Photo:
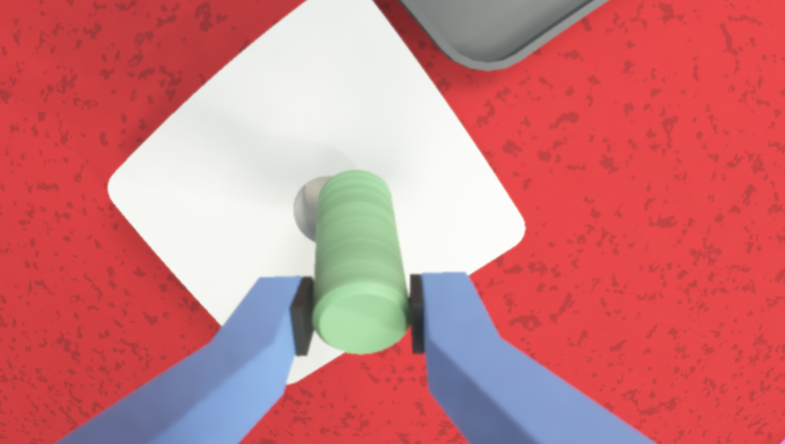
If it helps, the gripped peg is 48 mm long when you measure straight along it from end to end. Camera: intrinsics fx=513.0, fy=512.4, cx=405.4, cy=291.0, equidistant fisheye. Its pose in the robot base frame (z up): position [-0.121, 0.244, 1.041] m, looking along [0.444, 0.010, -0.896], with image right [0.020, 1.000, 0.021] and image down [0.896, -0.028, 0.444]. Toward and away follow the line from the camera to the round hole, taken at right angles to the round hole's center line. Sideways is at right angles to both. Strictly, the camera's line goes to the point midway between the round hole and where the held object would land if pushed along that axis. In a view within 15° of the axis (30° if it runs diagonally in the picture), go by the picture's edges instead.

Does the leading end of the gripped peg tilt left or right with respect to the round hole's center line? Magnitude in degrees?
left, 10°
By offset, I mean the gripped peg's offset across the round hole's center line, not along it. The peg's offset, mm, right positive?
5.9 mm
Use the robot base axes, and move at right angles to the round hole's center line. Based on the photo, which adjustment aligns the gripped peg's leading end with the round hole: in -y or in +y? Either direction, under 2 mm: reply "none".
-y
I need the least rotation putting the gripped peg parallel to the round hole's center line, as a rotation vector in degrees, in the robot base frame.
[5, -16, 0]
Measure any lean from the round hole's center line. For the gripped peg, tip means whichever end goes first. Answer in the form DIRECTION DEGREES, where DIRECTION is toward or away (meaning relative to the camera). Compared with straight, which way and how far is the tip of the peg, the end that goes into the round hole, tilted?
toward 13
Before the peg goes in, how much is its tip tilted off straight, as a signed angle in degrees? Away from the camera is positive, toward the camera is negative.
-13°
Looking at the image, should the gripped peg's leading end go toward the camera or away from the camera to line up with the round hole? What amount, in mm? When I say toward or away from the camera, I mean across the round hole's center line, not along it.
away, 7.9 mm
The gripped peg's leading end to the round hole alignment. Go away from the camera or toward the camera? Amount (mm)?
away, 7.9 mm
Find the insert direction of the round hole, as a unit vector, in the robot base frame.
[0.00, 0.00, -1.00]
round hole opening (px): (329, 211)
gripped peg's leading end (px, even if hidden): (354, 199)
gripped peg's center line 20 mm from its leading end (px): (357, 242)
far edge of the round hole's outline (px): (318, 244)
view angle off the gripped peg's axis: 32°
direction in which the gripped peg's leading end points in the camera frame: [-0.11, -0.66, 0.74]
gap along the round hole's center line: 6.9 mm
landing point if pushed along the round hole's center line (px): (356, 193)
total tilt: 16°
